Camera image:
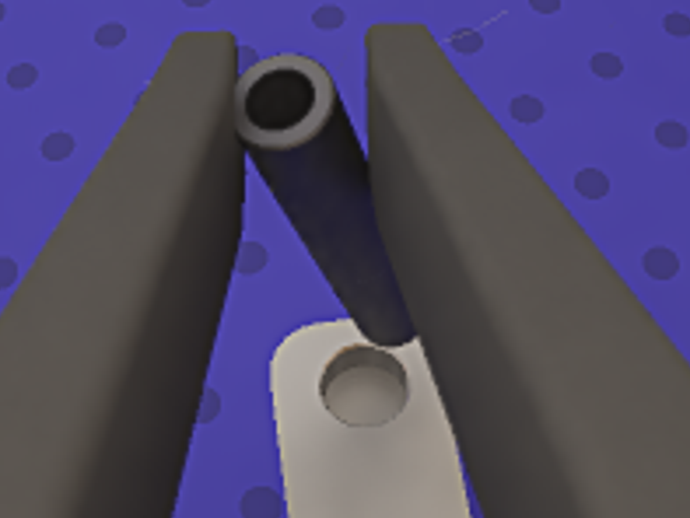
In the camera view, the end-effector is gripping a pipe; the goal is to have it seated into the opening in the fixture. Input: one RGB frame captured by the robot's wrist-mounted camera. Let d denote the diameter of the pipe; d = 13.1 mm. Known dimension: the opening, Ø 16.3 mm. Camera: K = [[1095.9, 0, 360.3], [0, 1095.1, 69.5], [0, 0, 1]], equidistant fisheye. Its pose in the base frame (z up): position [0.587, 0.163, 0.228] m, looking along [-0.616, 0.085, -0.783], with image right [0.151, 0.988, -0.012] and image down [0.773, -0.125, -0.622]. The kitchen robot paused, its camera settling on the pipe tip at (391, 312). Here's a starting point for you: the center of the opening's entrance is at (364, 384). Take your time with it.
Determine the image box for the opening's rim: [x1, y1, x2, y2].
[321, 345, 408, 425]
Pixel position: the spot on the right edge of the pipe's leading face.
(429, 309)
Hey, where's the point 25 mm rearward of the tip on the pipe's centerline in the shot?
(362, 257)
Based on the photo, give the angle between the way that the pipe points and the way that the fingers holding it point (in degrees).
57.6°
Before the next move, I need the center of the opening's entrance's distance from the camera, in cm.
20.5 cm
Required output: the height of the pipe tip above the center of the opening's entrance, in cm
1.84 cm
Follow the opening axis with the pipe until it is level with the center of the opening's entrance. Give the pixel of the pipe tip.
(390, 354)
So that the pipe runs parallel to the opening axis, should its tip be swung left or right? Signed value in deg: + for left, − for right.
11.0
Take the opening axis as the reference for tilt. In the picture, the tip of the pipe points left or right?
right
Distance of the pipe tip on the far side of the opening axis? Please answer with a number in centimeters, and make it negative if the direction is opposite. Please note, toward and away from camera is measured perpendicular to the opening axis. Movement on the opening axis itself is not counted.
0.62
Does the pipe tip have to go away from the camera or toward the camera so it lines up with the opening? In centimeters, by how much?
toward, 0.62 cm
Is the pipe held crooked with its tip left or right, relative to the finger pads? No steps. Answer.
right
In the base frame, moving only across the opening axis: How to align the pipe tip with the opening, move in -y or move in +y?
-y
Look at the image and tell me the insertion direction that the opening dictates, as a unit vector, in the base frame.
[0.00, 0.00, -1.00]
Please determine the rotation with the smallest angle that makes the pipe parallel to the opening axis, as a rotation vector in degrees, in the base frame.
[-12, -4, 0]
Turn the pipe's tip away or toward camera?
toward
